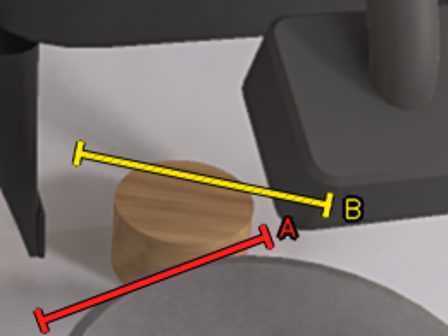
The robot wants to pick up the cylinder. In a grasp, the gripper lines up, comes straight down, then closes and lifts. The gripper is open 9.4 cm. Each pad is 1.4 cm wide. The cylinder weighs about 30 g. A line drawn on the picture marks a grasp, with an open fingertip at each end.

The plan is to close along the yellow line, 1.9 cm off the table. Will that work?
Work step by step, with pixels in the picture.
Open fingertips: (78, 153) and (327, 205)
Way in: clear.
The fingers overlap it by 0.8 cm from their tips.
They meet a corner or a slope.
That's too steep for friction to hold.
Answer: No
